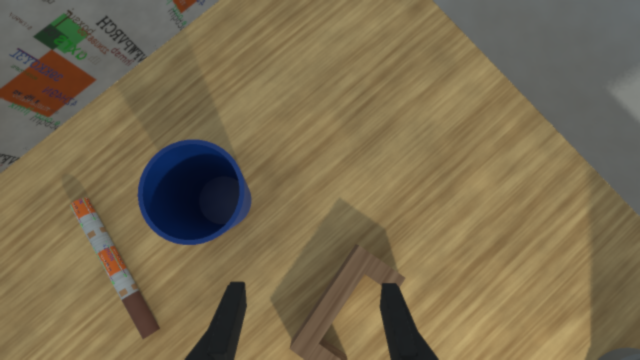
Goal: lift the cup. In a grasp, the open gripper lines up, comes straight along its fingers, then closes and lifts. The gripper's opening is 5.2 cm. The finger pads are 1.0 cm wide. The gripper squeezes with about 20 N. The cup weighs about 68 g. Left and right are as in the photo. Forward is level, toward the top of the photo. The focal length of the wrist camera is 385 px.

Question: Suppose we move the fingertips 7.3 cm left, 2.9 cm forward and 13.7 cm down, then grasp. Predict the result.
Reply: A finger hits the cup on the way in.
